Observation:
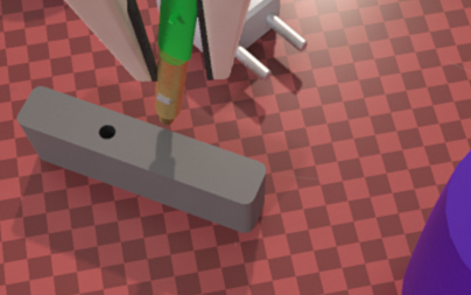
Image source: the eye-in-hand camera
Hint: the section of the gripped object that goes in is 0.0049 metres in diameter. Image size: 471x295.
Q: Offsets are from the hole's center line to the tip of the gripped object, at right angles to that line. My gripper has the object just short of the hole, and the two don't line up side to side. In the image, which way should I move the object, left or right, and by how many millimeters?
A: Left, 19.9 mm
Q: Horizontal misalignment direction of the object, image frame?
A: right
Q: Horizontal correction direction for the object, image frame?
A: left
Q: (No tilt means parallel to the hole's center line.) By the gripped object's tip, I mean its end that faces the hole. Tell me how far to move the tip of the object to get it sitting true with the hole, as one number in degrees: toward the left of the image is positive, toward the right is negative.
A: -8.1°
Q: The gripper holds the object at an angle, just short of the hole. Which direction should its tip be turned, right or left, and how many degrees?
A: Right, 8.1 degrees
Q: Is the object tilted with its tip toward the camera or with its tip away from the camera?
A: It's tilted 11.8° with its tip away from the camera.
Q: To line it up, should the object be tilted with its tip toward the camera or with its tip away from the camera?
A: Tilt it 11.8° with its tip toward the camera.
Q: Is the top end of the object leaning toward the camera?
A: Yes
